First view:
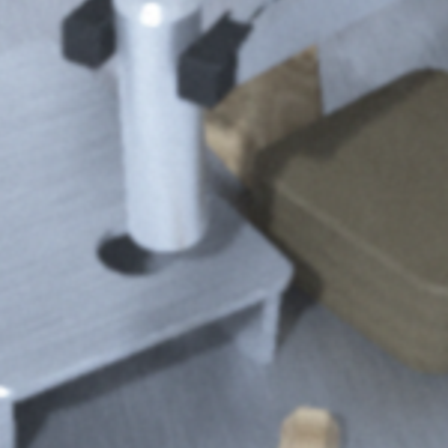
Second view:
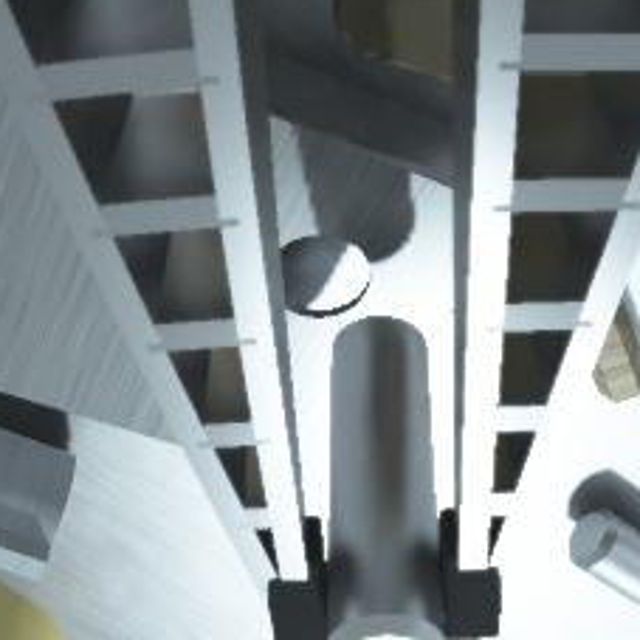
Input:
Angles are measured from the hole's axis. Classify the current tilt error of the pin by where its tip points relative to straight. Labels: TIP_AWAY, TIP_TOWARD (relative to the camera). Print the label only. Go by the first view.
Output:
TIP_AWAY
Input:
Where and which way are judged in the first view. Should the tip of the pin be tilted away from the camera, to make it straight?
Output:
No
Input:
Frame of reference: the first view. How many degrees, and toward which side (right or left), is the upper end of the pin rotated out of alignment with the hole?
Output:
3.6° to the left
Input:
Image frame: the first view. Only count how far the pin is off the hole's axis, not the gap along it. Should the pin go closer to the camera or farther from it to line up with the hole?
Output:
Farther
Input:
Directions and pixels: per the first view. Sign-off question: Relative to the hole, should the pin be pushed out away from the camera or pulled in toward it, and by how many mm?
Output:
Out away from the camera, 7.1 mm
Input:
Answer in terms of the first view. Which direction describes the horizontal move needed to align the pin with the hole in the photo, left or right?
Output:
Left
